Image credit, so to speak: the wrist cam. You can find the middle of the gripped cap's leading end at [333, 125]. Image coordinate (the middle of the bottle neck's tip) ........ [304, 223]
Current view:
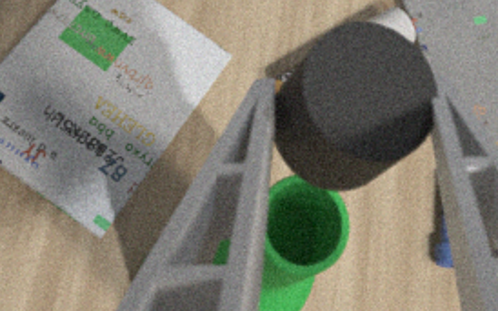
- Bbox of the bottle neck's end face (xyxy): [257, 173, 350, 275]
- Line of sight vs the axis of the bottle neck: 18 degrees
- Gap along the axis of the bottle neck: 21 mm
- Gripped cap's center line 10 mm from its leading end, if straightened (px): [351, 109]
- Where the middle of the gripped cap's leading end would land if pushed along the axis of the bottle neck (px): [300, 153]
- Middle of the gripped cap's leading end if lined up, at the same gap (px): [338, 202]
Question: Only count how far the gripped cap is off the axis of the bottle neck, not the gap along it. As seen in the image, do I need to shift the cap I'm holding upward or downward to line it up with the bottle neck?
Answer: downward
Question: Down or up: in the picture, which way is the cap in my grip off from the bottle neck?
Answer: up
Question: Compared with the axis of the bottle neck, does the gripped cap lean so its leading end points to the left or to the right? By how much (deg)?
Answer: 1 degree left
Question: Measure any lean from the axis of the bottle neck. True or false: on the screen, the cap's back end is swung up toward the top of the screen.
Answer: True
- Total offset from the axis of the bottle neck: 13 mm
